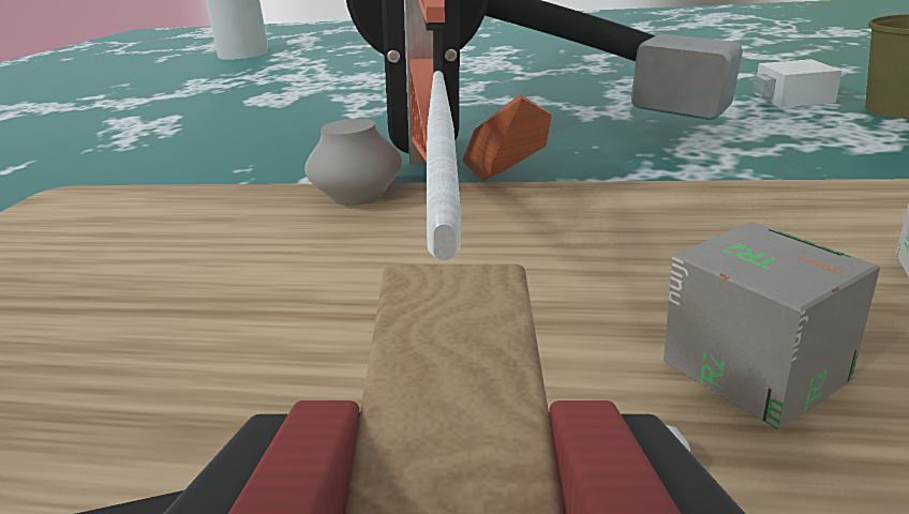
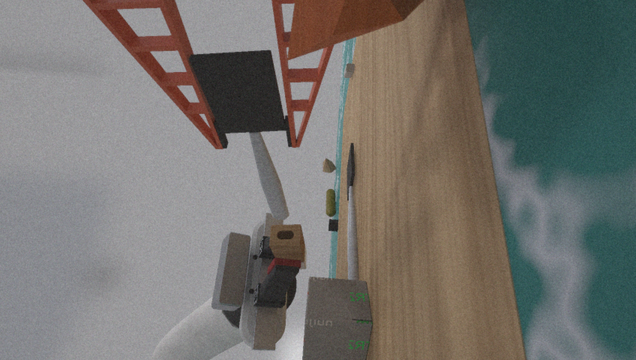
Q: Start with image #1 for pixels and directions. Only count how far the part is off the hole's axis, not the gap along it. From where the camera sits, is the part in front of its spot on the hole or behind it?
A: behind

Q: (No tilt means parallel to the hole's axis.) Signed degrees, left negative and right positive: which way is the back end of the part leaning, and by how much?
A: -2°

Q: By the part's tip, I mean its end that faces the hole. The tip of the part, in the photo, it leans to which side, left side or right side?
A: right

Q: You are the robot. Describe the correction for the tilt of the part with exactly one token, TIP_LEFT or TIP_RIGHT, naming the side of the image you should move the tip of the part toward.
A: TIP_LEFT

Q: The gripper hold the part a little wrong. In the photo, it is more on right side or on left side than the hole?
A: Left side

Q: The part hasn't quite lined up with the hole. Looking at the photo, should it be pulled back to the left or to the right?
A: It should be pulled back to the right.

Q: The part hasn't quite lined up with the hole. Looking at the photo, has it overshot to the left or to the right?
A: It has overshot to the left.
